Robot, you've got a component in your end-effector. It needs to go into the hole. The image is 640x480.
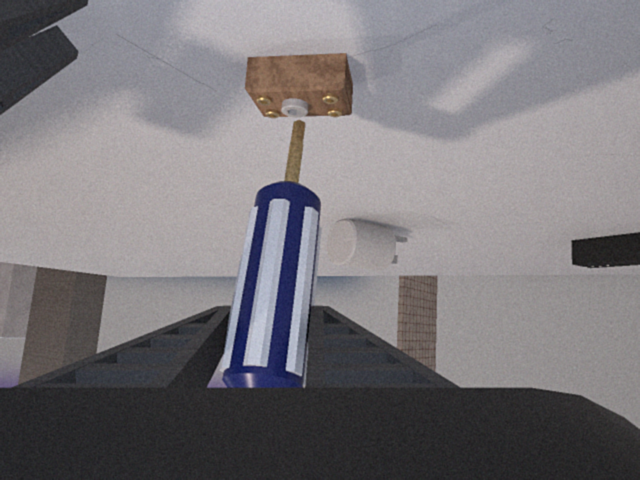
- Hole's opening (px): x=294, y=112
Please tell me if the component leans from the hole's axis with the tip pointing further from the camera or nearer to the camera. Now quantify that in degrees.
Further, 20 degrees
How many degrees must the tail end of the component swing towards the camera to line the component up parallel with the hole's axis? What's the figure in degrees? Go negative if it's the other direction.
-20
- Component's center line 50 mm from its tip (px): x=283, y=240
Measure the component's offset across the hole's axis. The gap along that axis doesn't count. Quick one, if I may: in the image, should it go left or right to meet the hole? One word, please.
left
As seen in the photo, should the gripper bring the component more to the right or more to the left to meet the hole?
It should bring it more to the left.
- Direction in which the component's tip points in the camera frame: [0.08, -0.86, 0.50]
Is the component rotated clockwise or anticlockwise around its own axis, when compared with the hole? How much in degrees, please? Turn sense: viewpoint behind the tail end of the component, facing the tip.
Unclear from this view: somewhere between 33 degrees clockwise and 2 degrees anticlockwise. A closer look or another angle would help.
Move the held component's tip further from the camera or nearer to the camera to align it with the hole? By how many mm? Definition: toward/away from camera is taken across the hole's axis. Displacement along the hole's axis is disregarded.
Nearer, 4.5 mm
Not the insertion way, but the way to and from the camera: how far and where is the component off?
4.5 mm too far from the camera
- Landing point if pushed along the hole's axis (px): x=299, y=118
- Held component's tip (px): x=299, y=123
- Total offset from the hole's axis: 5.0 mm
